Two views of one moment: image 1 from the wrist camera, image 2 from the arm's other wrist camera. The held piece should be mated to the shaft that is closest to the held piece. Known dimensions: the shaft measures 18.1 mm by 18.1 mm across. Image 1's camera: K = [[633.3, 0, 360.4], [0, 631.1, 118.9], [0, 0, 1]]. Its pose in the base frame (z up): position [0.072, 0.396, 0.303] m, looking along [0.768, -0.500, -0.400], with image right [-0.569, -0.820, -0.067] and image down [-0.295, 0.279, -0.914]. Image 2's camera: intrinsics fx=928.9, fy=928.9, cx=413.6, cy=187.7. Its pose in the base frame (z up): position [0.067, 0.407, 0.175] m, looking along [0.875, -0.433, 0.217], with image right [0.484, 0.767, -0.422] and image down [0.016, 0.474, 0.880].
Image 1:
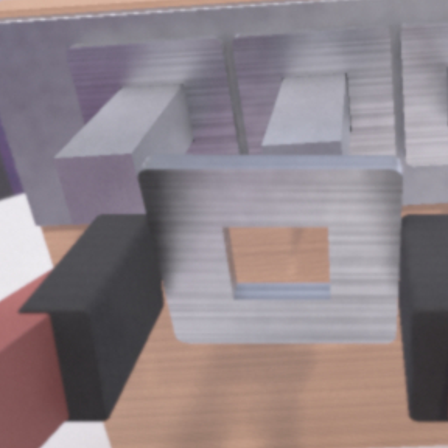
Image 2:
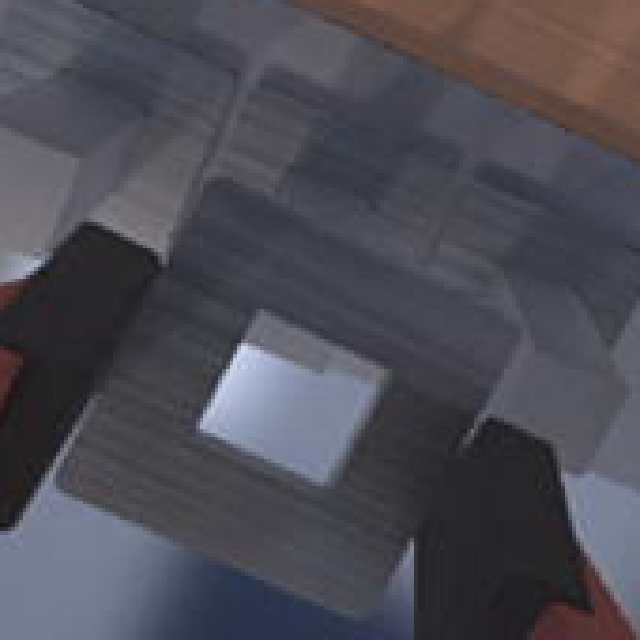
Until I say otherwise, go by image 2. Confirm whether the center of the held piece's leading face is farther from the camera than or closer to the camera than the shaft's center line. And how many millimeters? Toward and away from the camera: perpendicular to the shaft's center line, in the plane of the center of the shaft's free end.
0.5 mm farther
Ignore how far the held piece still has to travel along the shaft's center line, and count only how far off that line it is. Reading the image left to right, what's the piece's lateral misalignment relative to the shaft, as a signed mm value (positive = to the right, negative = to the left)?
+2.3 mm
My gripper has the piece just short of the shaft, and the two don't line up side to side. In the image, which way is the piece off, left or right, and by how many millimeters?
Right, 2.3 mm
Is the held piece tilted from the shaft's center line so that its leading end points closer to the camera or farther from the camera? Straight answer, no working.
farther
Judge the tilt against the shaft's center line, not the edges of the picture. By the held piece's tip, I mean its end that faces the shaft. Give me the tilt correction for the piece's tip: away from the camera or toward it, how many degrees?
Toward the camera, 9°
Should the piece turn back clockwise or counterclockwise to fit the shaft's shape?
counterclockwise
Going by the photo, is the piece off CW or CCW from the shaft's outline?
It's off 4° CW.
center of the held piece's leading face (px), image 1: (281, 248)
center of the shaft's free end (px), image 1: (305, 178)
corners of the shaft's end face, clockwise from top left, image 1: (261, 145), (340, 140), (347, 209), (271, 213)
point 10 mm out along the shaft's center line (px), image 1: (301, 200)
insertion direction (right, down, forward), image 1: [0.00, -0.40, 0.92]
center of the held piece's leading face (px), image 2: (293, 394)
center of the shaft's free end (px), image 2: (294, 307)
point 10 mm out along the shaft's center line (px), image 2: (288, 333)
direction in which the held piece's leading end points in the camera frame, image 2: [-0.12, -0.12, 0.99]
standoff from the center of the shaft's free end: 27.7 mm
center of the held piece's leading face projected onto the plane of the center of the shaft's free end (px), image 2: (307, 313)
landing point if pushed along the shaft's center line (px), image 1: (295, 178)
